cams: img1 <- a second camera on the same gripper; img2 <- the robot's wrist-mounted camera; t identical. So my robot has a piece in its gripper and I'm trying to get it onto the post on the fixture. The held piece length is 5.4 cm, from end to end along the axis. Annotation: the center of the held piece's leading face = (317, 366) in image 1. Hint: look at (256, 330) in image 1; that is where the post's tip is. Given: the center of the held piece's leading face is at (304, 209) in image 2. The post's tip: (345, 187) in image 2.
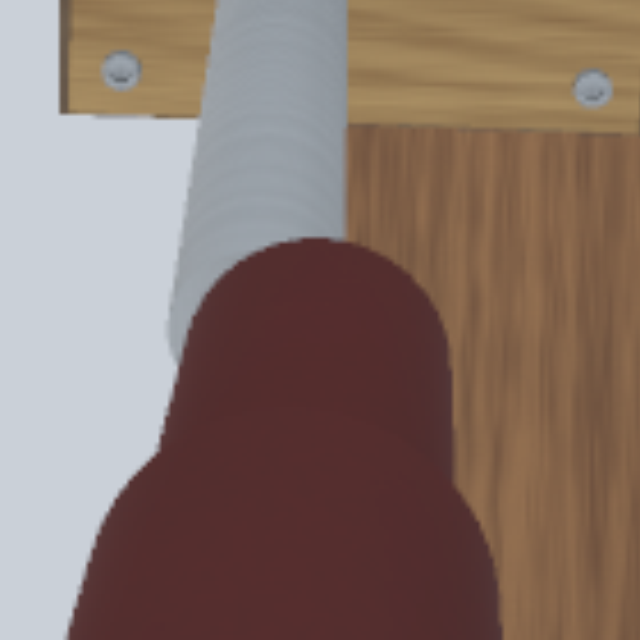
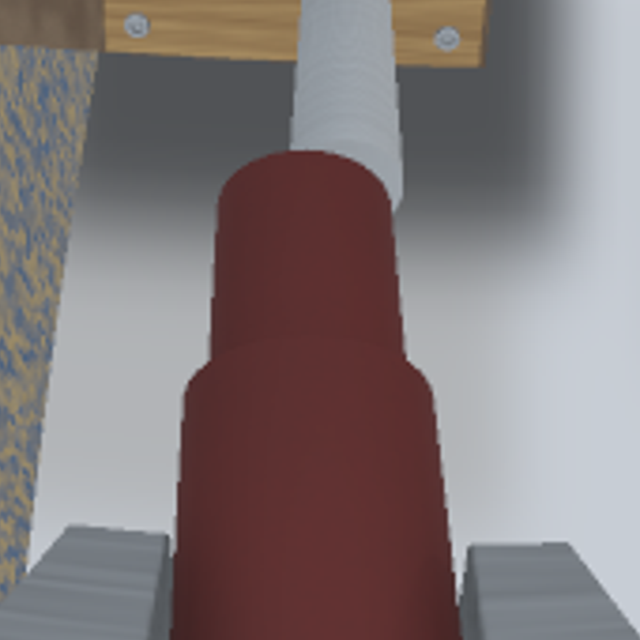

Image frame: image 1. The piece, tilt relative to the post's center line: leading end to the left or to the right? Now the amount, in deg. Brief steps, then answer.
Leading end at (317, 366)
20 mm back along its center line: (296, 558)
If it were straight, that would be at (310, 613)
The difference has a component of 16.6 px to the left
At about 18.66 px/mm, that's 16.6 / 18.66 = 0.9 mm
Its tail end leans asin(0.9 / 20) = 3° that way, so its leading end points to the right
Answer: 3 degrees right
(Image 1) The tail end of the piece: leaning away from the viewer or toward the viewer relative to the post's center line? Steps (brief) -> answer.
Leading end at (317, 366)
20 mm back along its center line: (296, 558)
If it were straight, that would be at (310, 613)
The difference has a component of 51.0 px toward the viewer
At about 15.86 px/mm, that's 51.0 / 15.86 = 3.2 mm
Its tail end leans asin(3.2 / 20) = 9° that way, so its leading end points away from the viewer
Answer: Toward
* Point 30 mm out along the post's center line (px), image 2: (346, 395)
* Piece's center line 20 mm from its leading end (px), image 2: (307, 369)
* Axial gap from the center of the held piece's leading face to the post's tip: 3.8 mm
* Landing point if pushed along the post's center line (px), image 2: (305, 187)
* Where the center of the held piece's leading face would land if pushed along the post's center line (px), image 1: (318, 329)
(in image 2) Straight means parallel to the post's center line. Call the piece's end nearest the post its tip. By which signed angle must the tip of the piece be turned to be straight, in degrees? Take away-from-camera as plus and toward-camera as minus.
+9°
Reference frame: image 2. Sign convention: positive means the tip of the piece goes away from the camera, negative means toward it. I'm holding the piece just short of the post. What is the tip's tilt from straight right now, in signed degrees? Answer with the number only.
-9
